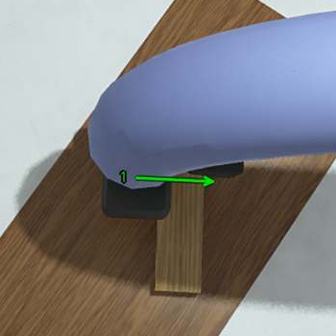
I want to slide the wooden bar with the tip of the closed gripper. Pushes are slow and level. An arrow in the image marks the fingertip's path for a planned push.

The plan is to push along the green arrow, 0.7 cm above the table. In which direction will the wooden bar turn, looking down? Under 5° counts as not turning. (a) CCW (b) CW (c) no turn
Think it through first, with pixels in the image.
The push goes from (136, 177) to (212, 181).
In the image, it goes mostly right.
The center of mass is at (179, 224).
The push's line passes above the center of mass.
Pushing right, above the center of mass, turns it clockwise.
Answer: b
